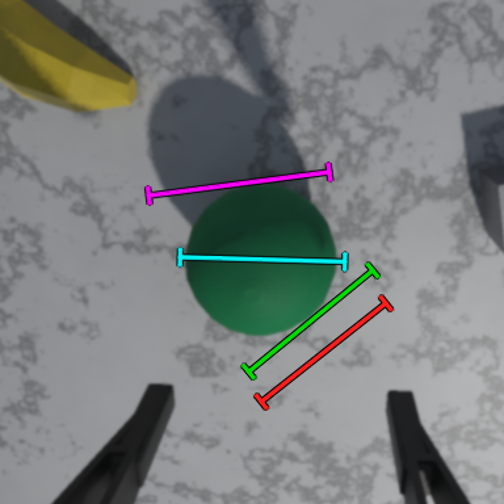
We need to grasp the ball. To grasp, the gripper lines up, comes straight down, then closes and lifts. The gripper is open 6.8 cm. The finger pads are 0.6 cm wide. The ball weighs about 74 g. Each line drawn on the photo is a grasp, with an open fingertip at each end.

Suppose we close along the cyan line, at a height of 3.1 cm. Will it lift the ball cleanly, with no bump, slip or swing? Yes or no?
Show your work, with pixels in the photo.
Open fingertips: (180, 257) and (344, 261)
Way in: clear.
The fingers overlap it by 3.0 cm from their tips.
Width at the pads: 6.1 cm
Once gripped, the pads press on it head-on.
Weight: about 74 g
Center of mass: (262, 258), 0.1 cm horizontally from the middle of where it's gripped
The pads can hold that.
Answer: Yes
